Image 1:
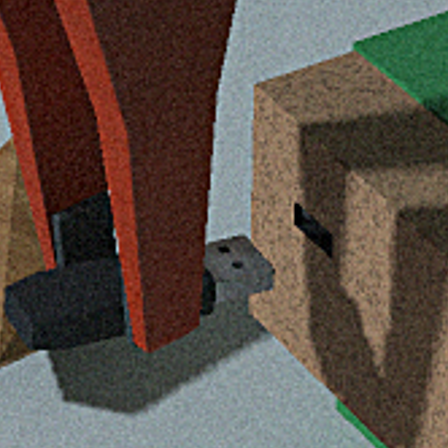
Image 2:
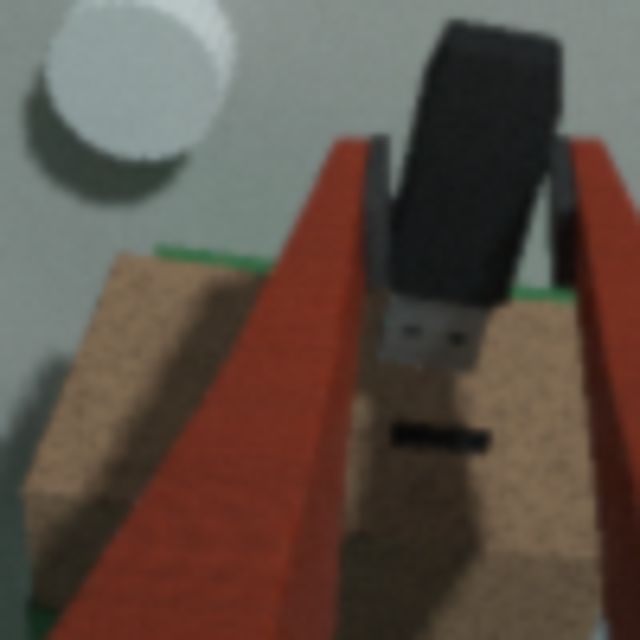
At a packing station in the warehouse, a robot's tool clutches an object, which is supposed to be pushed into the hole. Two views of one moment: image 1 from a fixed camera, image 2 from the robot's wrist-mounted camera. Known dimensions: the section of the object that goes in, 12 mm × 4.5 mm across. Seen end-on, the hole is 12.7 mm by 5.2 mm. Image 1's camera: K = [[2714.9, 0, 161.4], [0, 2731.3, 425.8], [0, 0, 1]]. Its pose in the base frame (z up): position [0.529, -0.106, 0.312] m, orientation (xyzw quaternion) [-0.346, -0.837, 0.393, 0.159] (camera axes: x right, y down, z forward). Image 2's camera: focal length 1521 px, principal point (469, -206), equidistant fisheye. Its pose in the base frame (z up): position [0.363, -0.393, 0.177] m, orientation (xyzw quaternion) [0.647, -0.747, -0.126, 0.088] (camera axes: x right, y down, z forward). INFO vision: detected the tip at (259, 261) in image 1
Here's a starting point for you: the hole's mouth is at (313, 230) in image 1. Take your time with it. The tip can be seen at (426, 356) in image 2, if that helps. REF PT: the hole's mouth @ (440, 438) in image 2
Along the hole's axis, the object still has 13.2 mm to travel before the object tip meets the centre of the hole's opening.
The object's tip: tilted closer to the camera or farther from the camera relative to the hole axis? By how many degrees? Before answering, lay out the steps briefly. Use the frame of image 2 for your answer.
If it were straight, the object would be seen about 51° from end-on
It's seen about 48° from end-on
Its tail end leans 51 - 48 = 3° closer to the camera, so its tip points farther from the camera
Answer: 3° farther
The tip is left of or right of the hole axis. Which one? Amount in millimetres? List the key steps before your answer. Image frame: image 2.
Tip at (426, 356), hole at (440, 438)
Gap along the axis ≈ 13.2 mm
Pushed straight in, it lands at (417, 436)
Its miss has a component of 23.4 px left
Scale that way ≈ 7.99 px/mm
Offset = 23.4 / 7.99 = 2.9 mm
Answer: 2.9 mm left
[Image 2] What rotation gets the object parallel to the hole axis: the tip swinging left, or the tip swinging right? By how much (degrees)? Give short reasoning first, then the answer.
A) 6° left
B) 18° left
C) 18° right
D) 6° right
Tip at (426, 356)
30 mm back along its center line: (475, 160)
If it were straight, that would be at (448, 148)
The difference has a component of 27.7 px right
At about 9.05 px/mm, that's 27.7 / 9.05 = 3.1 mm
Its tail end leans asin(3.1 / 30) = 6° that way, so its tip points left
Answer: D
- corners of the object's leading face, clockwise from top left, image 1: (244, 233), (275, 268), (274, 290), (243, 254)
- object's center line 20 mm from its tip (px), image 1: (155, 286)
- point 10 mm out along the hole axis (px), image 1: (265, 247)
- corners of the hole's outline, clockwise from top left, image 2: (391, 419), (491, 429), (490, 456), (388, 446)
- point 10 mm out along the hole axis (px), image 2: (447, 378)
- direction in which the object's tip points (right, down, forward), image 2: [-0.20, 0.92, 0.35]
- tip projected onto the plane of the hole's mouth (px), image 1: (322, 238)
